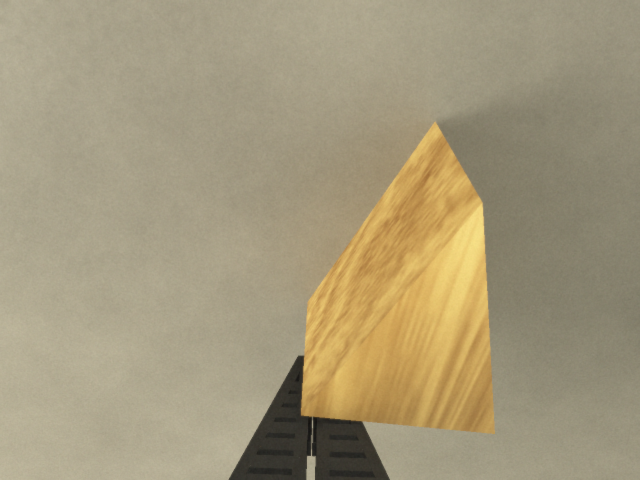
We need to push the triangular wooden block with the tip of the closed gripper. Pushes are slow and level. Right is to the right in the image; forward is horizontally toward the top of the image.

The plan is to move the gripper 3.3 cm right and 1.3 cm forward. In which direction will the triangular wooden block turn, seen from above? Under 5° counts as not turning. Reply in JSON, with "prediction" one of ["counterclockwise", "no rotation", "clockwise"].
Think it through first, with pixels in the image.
The push goes from [314, 363] to [432, 332].
In the image, it goes mostly right.
The center of mass is at [407, 304]. Projected to the push's height, it's at [404, 291].
The push's line passes below the center of mass.
Pushing right, below the center of mass, turns it counterclockwise.
Answer: {"prediction": "counterclockwise"}

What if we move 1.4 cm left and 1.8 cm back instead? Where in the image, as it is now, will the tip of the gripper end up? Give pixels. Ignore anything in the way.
[272, 400]

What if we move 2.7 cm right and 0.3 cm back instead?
[402, 371]
